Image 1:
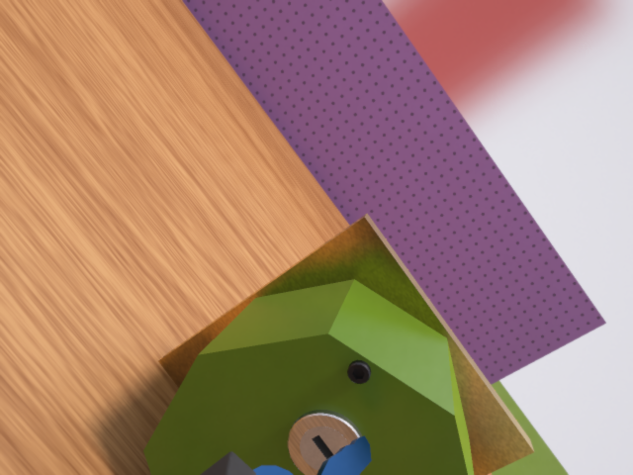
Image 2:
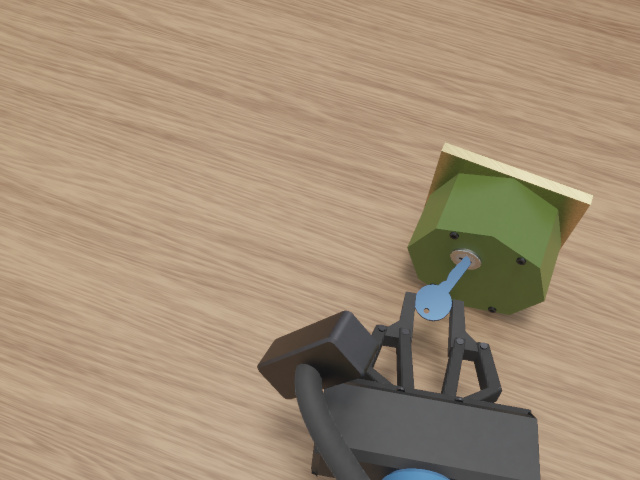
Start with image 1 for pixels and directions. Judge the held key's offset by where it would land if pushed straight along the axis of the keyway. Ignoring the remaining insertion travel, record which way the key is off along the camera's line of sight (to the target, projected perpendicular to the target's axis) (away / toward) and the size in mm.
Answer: Toward, 10.9 mm
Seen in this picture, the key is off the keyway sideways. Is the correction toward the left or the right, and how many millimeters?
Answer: Toward the left, 9.8 mm
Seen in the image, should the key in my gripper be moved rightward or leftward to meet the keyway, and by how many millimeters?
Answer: Leftward, 9.8 mm
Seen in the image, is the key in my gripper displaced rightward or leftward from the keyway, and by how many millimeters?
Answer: Rightward, 9.8 mm
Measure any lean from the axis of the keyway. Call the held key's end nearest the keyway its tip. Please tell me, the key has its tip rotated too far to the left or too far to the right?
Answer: Too far to the right.
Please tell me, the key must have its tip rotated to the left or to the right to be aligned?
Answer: To the left.
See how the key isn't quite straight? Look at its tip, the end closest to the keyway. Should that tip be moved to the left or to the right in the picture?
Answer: Left
